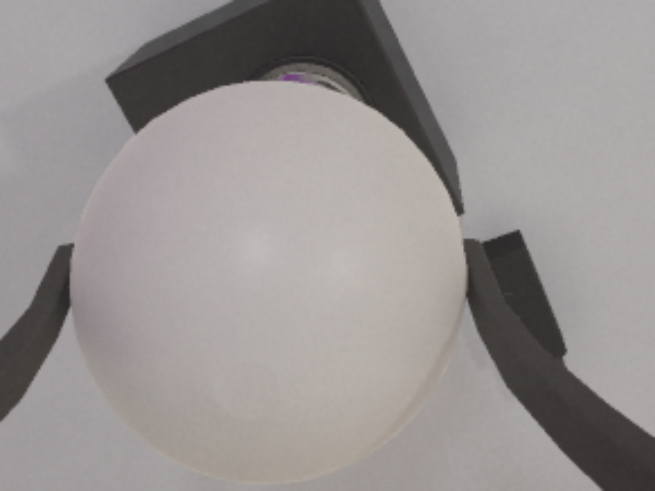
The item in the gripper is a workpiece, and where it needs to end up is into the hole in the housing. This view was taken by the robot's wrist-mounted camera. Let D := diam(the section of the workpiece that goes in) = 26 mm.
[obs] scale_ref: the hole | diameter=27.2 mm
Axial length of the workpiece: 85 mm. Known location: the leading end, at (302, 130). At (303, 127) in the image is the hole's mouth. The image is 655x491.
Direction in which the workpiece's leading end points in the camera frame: [0.02, -0.30, 0.95]
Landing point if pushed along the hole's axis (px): (306, 118)
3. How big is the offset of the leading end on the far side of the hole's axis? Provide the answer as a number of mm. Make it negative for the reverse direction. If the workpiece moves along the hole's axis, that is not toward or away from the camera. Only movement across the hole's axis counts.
-2.0
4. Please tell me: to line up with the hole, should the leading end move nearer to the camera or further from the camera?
Further
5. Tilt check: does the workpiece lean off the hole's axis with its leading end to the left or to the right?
Left
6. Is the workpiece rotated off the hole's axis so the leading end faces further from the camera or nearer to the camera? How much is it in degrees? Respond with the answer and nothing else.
Nearer, 2°
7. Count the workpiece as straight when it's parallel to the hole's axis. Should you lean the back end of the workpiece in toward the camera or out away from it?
toward
